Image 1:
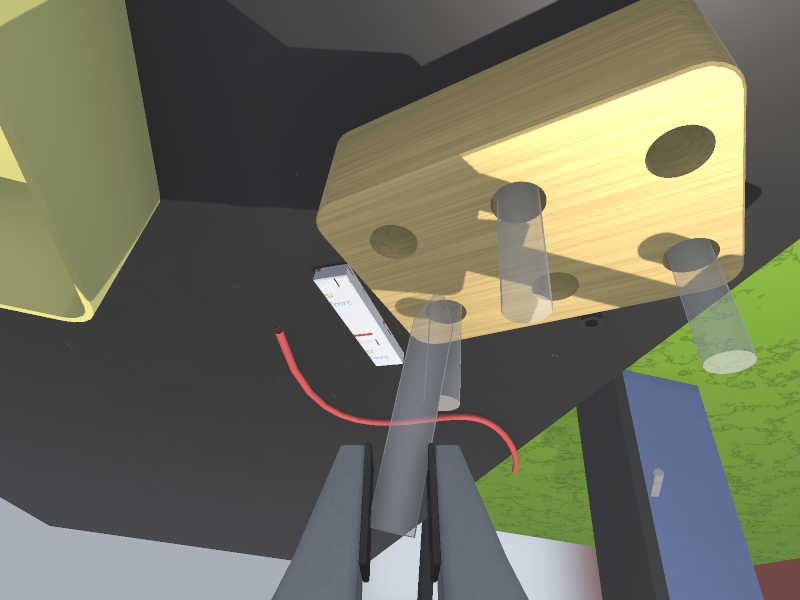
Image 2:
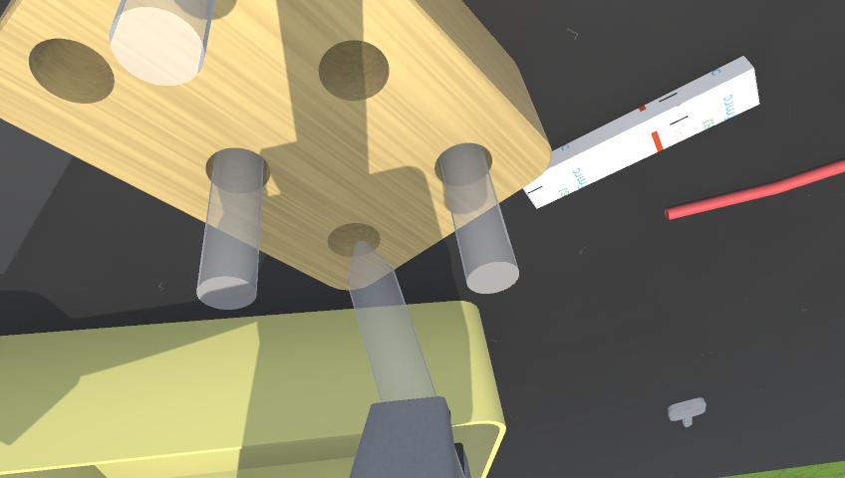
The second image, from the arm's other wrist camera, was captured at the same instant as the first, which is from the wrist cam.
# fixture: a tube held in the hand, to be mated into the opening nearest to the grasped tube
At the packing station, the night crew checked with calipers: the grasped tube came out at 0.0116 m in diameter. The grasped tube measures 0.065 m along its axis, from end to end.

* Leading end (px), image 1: [439, 294]
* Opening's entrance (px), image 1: [393, 242]
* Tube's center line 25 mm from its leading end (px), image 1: [423, 372]
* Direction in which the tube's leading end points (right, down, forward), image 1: [0.21, -0.86, 0.46]
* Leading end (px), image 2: [360, 244]
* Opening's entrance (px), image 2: [354, 240]
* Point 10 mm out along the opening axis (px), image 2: [356, 268]
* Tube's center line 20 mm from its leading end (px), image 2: [381, 312]
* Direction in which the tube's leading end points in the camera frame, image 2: [-0.30, -0.78, 0.54]
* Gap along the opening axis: 15 mm
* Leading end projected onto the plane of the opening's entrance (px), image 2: [356, 201]
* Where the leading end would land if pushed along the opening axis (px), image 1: [441, 257]
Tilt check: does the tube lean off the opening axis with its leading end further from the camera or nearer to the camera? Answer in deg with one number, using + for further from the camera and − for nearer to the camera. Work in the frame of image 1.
-9
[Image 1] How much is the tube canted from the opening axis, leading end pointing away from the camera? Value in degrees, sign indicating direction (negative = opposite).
-9
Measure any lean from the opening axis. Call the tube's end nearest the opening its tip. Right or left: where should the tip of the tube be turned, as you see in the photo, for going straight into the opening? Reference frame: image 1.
left
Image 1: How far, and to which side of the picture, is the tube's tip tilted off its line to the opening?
7° to the right
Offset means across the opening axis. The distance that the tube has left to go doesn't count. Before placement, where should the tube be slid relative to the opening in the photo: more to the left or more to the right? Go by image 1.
It should be slid more to the left.
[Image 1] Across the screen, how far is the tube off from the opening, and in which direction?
15 mm to the right
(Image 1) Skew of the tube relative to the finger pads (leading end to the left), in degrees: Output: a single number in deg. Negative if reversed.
-12
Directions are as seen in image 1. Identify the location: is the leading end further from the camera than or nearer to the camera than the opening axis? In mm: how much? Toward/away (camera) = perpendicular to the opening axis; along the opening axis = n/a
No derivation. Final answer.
Further, 5 mm
